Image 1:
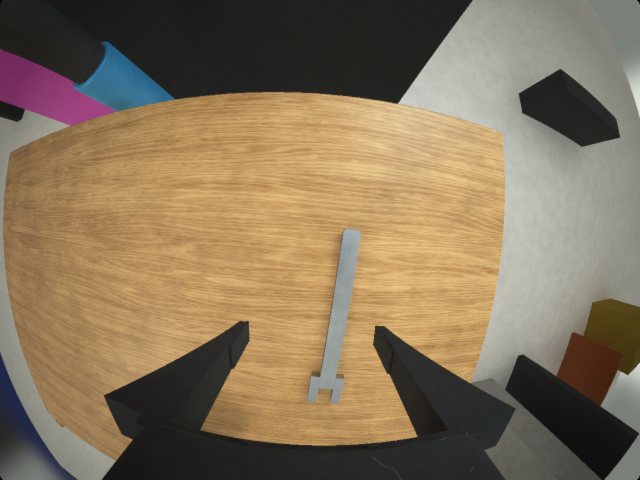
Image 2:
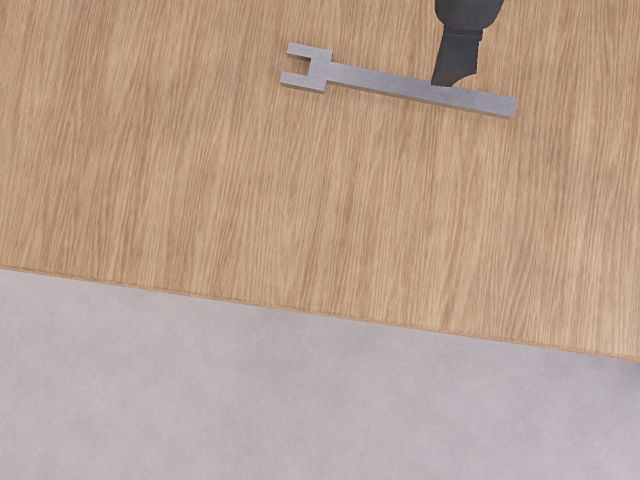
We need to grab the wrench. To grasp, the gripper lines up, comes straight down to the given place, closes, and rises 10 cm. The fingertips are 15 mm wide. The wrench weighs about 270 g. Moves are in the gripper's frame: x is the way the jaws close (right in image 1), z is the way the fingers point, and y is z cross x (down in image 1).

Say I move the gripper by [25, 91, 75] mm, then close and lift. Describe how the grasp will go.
It's held firmly, and lifts cleanly.
